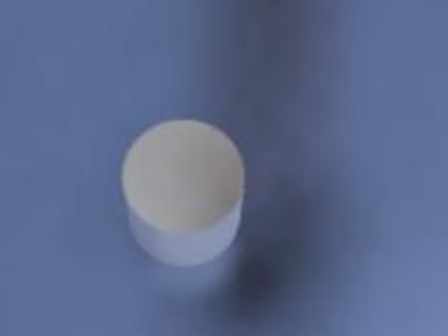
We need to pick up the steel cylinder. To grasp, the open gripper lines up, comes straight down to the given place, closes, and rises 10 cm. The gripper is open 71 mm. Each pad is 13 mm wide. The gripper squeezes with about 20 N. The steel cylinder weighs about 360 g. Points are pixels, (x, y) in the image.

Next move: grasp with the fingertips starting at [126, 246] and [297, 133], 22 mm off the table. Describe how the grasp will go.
It's held firmly, and lifts cleanly.
